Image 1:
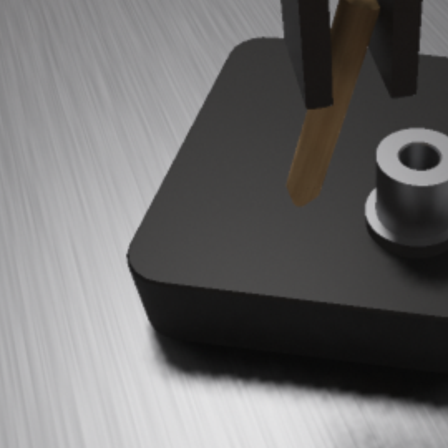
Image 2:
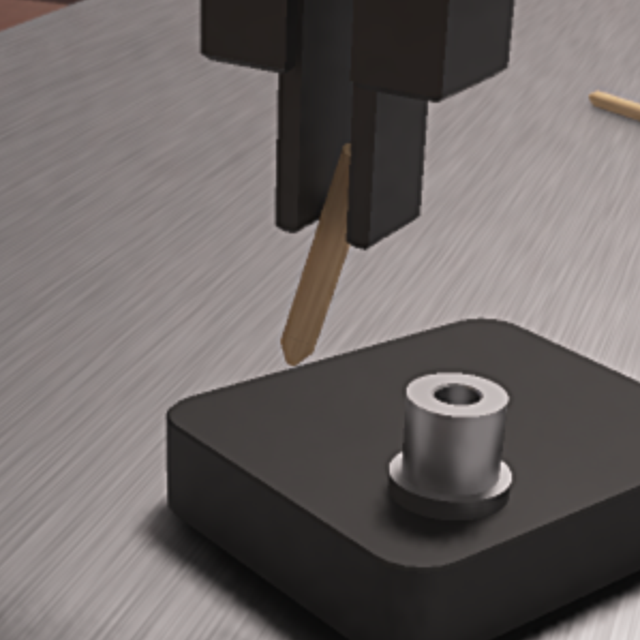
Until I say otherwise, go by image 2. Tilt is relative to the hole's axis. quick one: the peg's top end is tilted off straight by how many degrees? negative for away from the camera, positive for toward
+7.8°
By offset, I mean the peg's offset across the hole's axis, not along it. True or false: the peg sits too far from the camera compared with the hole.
True
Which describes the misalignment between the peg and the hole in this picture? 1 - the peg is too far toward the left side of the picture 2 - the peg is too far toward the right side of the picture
1
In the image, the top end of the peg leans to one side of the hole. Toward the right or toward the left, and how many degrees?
Toward the right, 14.8°
